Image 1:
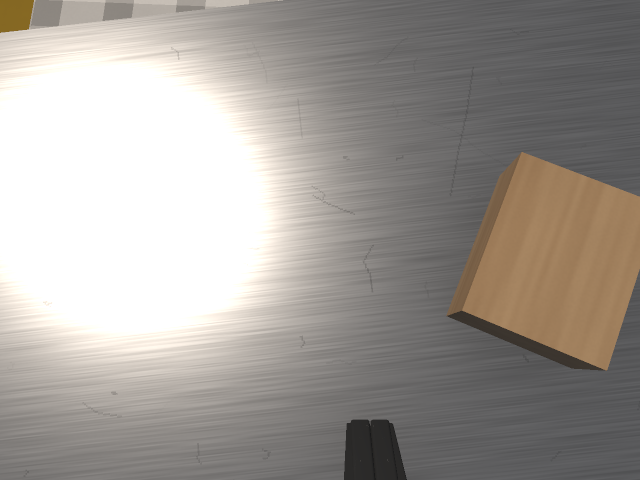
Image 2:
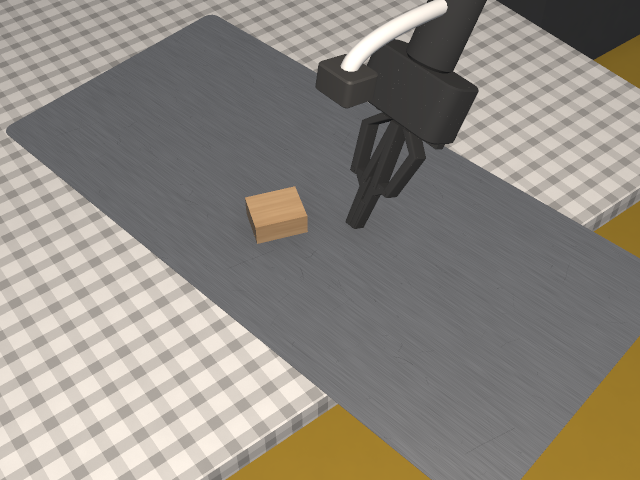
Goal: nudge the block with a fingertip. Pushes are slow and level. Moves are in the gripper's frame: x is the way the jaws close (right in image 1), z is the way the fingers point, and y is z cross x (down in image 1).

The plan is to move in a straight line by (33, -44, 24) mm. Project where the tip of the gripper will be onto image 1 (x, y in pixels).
(473, 274)

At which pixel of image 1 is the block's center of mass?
(547, 263)

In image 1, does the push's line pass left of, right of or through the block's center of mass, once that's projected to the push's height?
Left of it

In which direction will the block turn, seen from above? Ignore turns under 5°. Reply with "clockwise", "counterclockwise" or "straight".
clockwise
